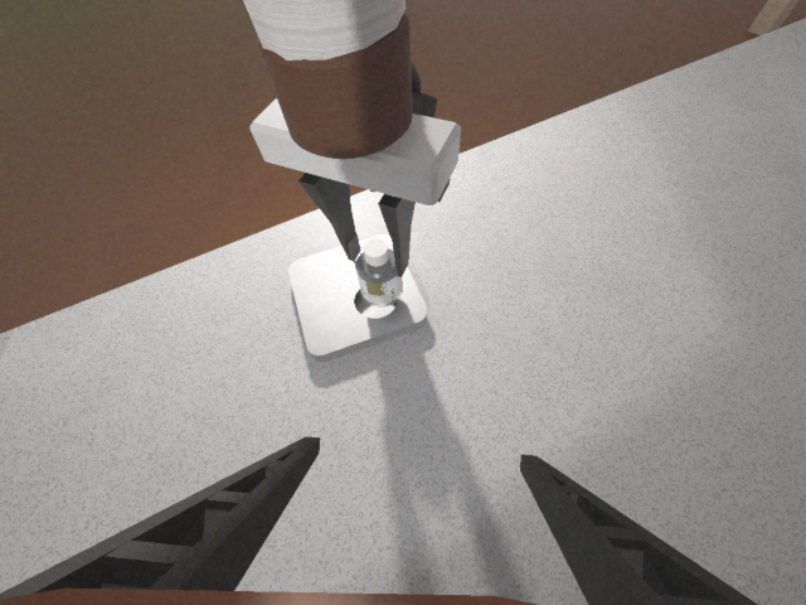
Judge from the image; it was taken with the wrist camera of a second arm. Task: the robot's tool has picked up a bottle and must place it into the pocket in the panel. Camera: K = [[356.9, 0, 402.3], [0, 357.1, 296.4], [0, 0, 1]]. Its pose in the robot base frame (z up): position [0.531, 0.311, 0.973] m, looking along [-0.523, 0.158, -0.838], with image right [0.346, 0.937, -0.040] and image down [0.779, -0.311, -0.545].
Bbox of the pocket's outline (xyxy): [354, 281, 397, 318]
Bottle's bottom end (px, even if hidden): [382, 290]
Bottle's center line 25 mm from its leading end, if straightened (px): [379, 274]
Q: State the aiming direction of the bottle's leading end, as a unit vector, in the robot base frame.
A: [0.00, 0.00, -1.00]
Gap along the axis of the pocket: 10.9 mm
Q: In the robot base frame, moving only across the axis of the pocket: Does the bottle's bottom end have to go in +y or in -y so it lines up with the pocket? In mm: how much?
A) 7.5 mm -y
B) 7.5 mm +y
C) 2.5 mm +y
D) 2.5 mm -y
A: A
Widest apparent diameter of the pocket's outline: 44 px
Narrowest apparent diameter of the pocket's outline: 36 px
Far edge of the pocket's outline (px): [372, 281]
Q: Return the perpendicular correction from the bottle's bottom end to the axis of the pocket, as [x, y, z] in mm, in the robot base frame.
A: [0.1, -7.5, 0.0]
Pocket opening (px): [375, 299]
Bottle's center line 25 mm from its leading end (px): [379, 274]
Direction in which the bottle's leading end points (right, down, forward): [0.04, 0.54, 0.84]
